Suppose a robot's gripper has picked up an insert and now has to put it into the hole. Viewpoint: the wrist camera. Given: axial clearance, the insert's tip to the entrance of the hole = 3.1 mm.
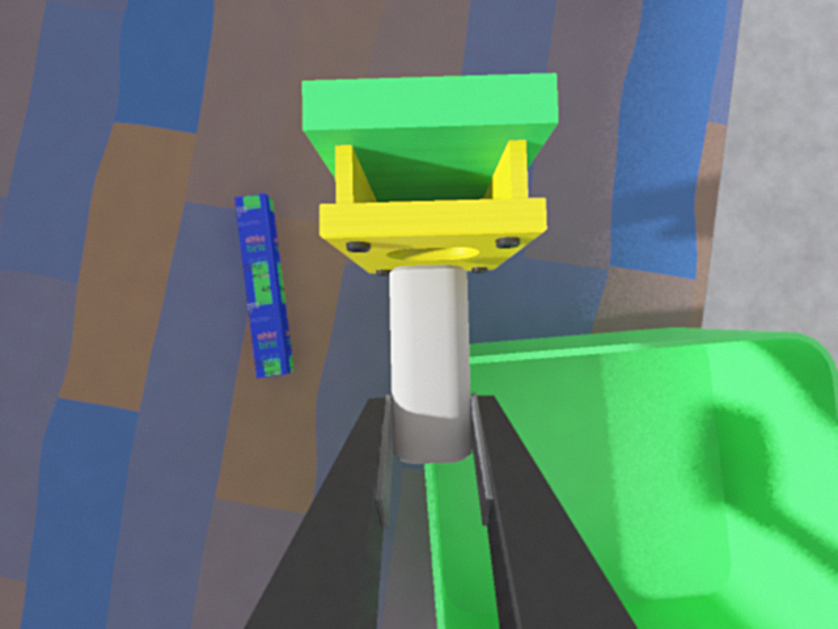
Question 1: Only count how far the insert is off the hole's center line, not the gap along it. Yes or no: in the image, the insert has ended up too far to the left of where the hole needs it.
Yes
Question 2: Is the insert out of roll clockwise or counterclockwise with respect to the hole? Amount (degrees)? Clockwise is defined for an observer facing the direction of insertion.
0°
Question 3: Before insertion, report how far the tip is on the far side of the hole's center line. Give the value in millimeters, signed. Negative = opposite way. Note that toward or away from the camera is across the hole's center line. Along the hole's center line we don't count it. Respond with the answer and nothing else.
0.9
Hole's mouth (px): (432, 254)
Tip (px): (428, 268)
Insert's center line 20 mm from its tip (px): (430, 355)
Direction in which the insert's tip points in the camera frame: [-0.02, -1.00, 0.04]
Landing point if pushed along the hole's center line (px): (427, 255)
